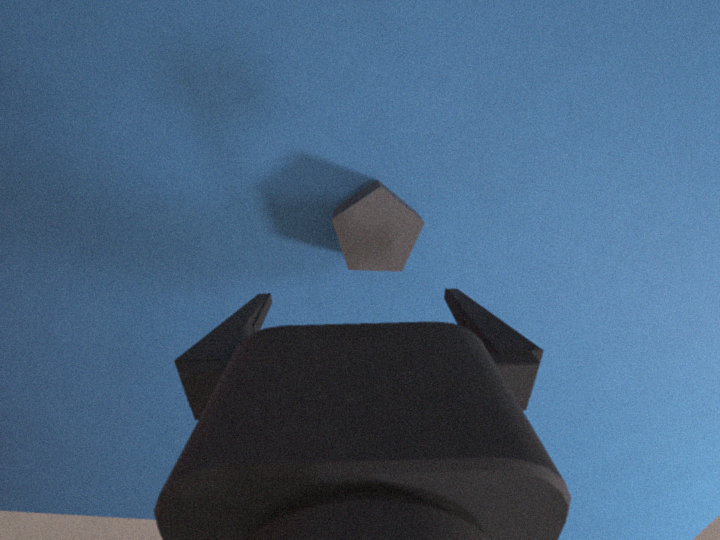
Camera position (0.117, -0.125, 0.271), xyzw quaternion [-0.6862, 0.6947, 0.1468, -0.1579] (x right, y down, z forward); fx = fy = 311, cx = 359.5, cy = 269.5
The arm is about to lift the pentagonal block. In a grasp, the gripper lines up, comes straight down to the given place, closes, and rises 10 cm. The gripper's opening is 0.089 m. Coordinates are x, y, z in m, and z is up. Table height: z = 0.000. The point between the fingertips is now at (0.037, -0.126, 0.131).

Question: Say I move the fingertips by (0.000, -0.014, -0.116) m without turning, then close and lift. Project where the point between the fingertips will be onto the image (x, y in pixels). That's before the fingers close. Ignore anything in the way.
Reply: (372, 227)

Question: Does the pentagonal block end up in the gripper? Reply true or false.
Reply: true

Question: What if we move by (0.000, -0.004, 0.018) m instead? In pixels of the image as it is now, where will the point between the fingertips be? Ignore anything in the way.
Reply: (366, 314)

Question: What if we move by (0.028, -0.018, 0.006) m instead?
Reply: (395, 249)

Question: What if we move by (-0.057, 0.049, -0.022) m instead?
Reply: (284, 355)

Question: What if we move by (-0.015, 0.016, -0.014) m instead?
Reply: (329, 307)

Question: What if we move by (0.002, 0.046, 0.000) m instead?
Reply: (268, 292)

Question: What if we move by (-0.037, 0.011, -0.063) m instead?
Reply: (343, 296)

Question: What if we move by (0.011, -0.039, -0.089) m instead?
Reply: (408, 223)
